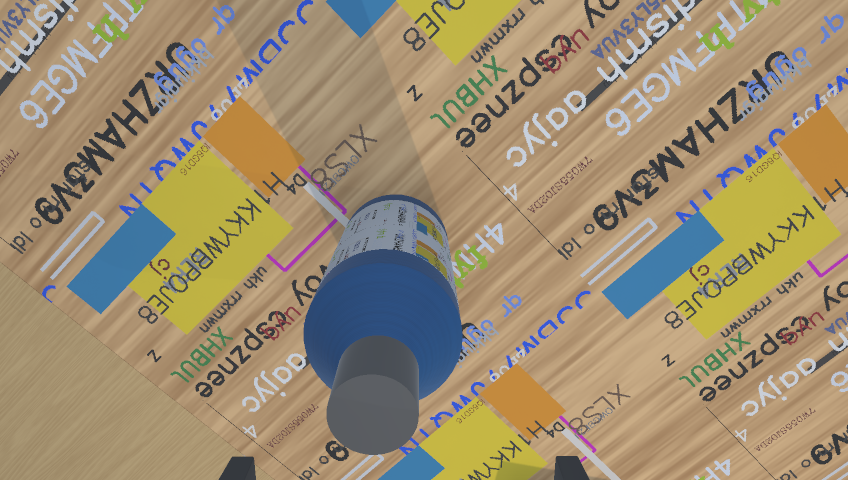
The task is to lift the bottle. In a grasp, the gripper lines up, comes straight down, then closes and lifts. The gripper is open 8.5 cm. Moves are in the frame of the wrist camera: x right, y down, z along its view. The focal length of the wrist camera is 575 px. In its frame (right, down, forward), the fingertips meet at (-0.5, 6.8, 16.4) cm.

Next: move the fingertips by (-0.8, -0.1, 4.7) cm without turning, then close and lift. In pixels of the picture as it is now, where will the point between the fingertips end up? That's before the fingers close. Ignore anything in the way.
(387, 423)

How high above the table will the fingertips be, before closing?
14.1 cm

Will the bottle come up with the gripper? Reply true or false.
false
